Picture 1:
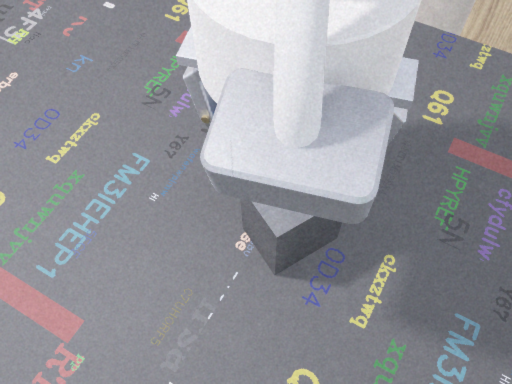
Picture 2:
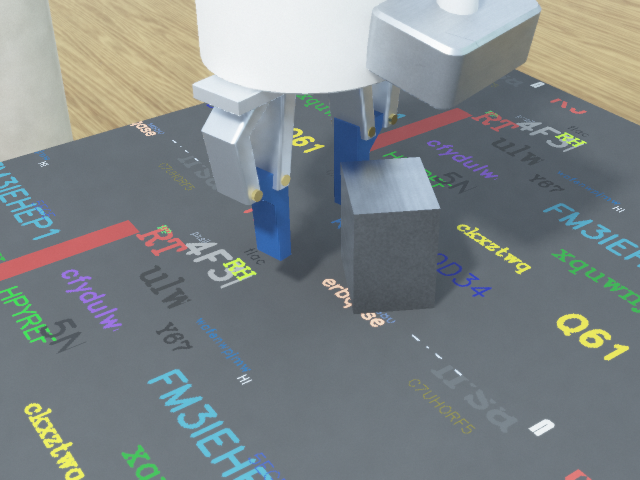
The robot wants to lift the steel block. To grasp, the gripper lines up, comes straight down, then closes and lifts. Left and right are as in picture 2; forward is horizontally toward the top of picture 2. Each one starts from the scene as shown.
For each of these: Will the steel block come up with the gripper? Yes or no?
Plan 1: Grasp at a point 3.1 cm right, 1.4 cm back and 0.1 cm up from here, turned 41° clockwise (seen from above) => Yes
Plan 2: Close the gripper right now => No
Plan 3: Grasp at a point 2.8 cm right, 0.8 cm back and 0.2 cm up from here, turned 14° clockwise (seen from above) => No
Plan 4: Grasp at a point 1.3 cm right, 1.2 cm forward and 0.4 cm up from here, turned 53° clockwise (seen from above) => No
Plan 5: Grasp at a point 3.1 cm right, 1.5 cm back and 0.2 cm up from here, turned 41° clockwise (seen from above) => Yes
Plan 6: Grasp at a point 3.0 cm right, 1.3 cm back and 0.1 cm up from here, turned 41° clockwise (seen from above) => Yes
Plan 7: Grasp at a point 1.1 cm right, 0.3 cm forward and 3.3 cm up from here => No
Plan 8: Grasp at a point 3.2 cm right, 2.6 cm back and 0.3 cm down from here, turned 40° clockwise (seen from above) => Yes
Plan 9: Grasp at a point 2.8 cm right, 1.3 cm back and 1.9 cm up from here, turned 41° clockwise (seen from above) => Yes
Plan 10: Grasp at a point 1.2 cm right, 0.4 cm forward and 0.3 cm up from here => No
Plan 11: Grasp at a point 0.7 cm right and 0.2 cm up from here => No
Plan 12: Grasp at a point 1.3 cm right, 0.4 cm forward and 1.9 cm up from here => No
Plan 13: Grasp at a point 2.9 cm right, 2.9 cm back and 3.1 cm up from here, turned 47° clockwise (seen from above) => No
